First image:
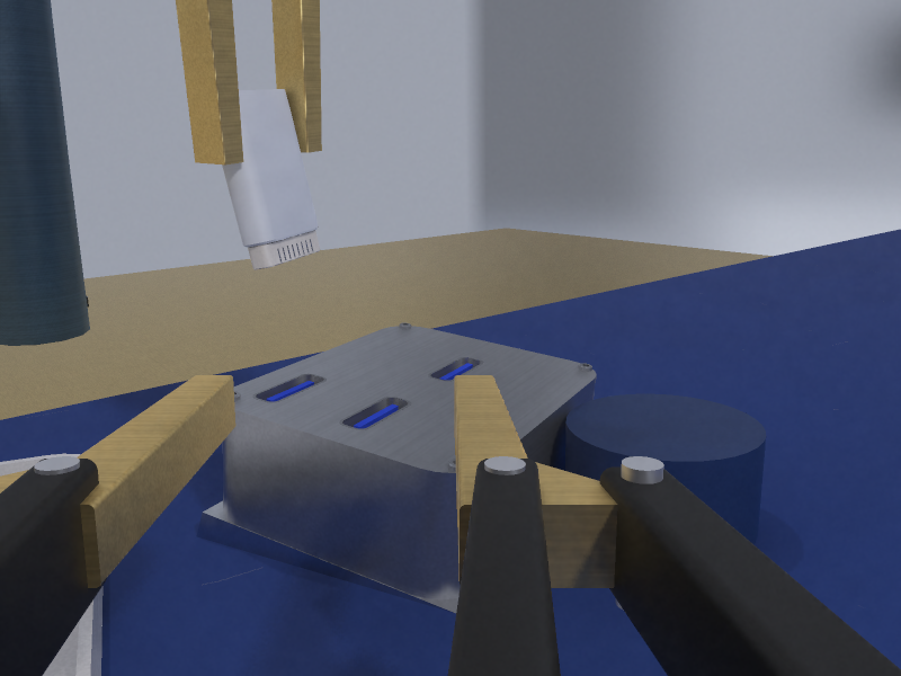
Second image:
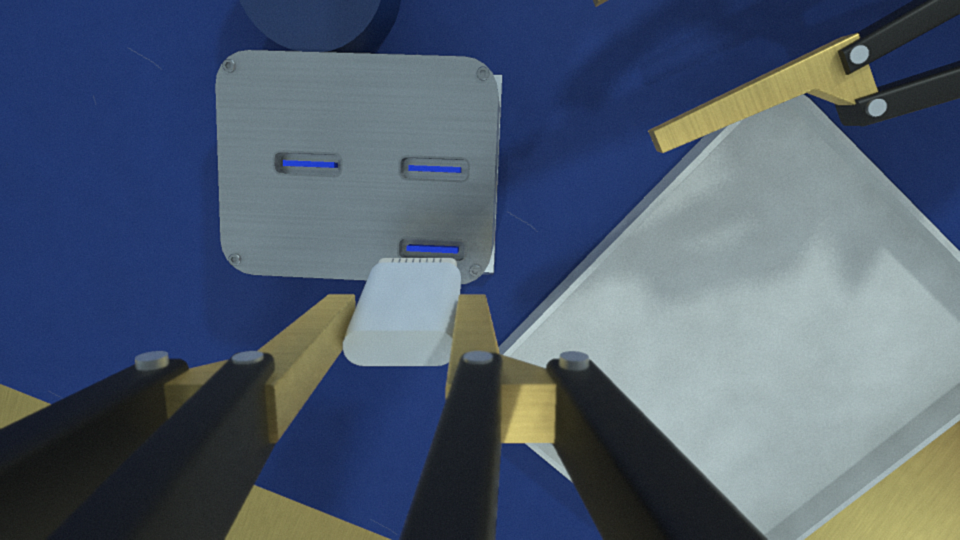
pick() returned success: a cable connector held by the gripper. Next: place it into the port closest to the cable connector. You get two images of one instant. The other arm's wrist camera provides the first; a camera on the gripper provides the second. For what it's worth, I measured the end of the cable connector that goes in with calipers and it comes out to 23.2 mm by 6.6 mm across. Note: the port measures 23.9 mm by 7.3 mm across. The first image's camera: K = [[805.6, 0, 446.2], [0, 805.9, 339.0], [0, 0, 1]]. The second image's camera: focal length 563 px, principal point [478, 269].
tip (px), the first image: [288, 260]
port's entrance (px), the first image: [291, 387]
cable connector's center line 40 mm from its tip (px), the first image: [250, 107]
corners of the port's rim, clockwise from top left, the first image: [252, 396], [307, 373], [327, 379], [273, 403]
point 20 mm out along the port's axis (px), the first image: [292, 319]
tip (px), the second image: [417, 267]
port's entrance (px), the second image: [431, 249]
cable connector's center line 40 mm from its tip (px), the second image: [401, 340]
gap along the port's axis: 36.4 mm
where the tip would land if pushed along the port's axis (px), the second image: [434, 252]
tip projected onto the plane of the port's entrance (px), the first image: [286, 387]
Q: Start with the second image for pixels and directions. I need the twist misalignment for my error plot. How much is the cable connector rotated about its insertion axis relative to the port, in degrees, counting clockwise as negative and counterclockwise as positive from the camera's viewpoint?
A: 2°
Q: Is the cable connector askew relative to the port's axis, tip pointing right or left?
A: left
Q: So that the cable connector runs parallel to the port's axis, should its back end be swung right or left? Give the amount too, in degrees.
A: left, 3°
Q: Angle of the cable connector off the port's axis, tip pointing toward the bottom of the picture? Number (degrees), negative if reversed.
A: -16
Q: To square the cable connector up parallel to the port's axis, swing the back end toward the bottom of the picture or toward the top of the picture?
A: up
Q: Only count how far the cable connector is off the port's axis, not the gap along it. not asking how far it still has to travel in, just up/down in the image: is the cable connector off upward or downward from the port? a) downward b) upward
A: a
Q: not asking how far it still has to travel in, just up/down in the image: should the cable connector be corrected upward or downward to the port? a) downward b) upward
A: b
